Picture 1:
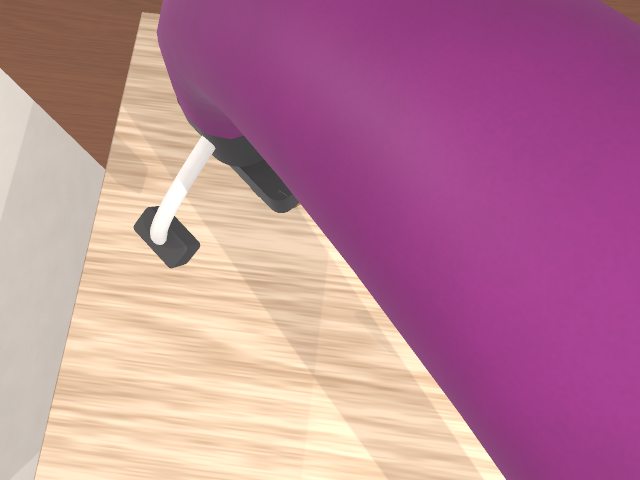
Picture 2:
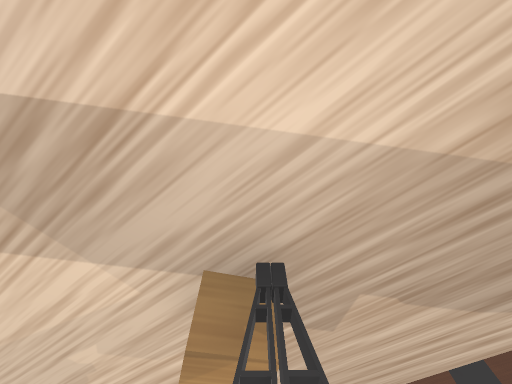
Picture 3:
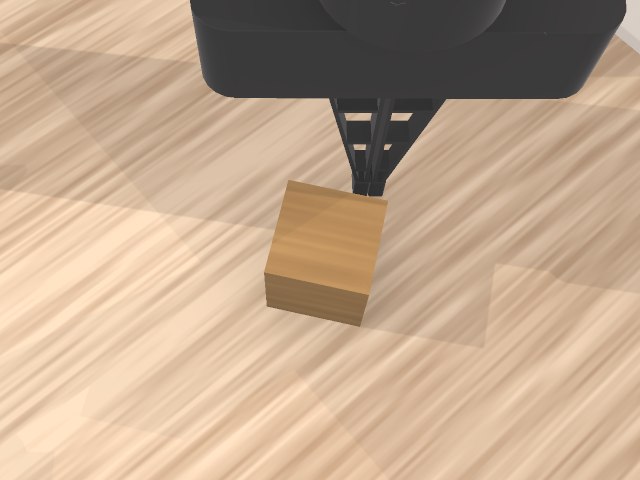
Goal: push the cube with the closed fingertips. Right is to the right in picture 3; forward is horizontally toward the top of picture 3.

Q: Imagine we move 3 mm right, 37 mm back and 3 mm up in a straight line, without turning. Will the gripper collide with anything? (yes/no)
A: yes
